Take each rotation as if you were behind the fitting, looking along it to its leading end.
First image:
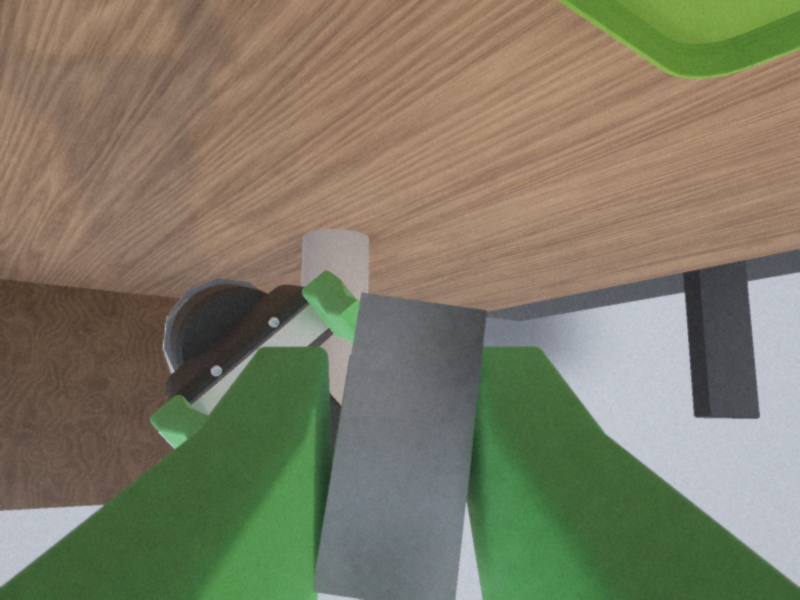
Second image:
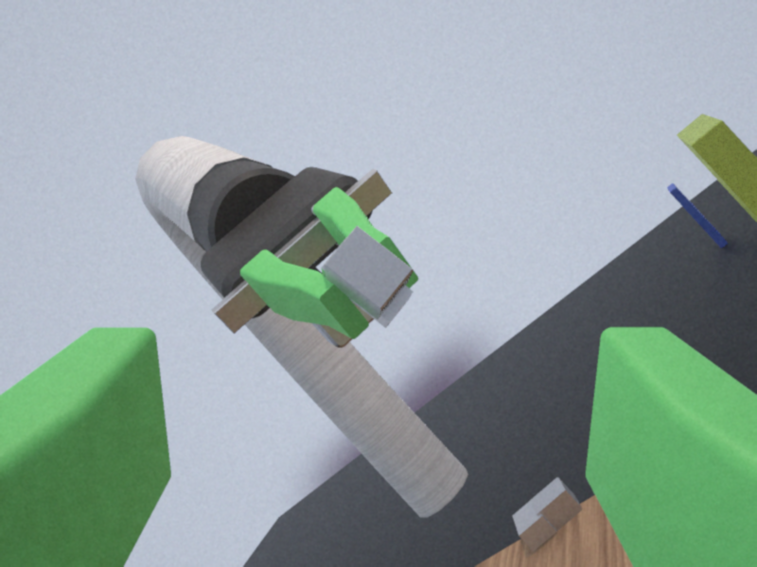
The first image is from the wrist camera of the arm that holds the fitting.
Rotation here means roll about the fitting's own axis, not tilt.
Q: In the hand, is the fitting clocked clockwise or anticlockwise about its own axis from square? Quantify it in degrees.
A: clockwise, 8°
